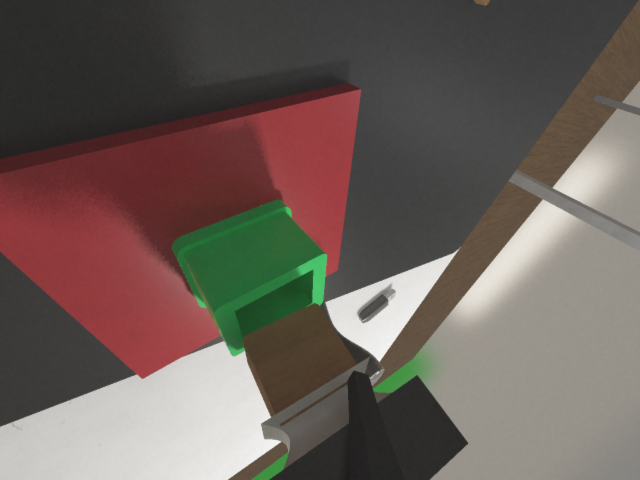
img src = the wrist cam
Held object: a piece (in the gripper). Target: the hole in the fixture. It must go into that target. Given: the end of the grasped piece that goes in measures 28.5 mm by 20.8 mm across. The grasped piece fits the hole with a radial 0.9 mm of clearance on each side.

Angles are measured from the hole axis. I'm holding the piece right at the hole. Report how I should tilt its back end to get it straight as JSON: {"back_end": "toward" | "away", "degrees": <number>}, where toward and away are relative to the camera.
{"back_end": "toward", "degrees": 2}
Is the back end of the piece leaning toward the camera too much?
No
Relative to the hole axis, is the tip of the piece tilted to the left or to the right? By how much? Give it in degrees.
5° right
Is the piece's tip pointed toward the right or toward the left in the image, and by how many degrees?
Toward the right, 5°
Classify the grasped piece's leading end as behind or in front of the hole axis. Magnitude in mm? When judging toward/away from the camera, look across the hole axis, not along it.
7.3 mm behind
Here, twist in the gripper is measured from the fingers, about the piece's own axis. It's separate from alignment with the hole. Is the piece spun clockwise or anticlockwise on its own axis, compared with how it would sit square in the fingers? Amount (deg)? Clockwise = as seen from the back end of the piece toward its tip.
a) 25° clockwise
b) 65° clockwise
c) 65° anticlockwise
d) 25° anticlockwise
d
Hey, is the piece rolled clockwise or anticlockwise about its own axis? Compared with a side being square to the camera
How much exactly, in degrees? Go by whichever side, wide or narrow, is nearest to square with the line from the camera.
12° clockwise
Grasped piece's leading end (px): (280, 331)
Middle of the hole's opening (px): (278, 306)
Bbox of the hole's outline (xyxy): [234, 269, 313, 342]
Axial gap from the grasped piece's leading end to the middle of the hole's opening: 4.9 mm
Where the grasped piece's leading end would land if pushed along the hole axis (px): (274, 321)
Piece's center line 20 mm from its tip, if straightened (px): (311, 376)
